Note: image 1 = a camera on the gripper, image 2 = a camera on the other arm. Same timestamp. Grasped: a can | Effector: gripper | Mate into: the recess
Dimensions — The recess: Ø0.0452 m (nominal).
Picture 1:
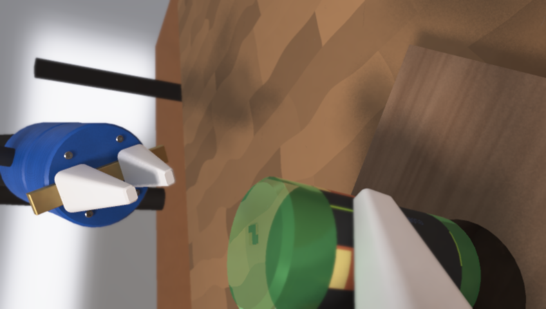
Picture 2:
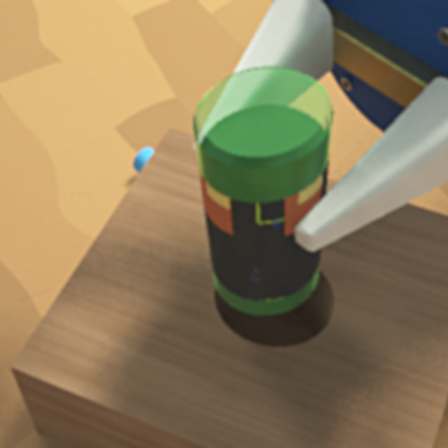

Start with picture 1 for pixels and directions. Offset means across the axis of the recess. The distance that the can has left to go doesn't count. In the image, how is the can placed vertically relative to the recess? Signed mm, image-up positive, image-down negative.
+5 mm
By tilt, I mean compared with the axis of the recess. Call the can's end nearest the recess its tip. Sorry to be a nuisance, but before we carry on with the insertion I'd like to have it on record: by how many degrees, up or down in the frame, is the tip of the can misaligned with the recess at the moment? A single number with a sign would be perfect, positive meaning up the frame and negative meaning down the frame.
-8°
